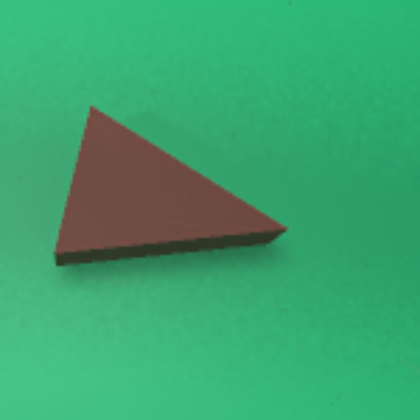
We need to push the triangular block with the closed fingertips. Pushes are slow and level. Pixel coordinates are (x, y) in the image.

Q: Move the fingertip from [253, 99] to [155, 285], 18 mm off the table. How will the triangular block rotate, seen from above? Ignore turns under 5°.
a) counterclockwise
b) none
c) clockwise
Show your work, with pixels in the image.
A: In the image, it goes mostly down.
The center of mass is at [140, 204].
The push's line passes right of the center of mass.
Pushing down, right of the center of mass, turns it clockwise.
Answer: c
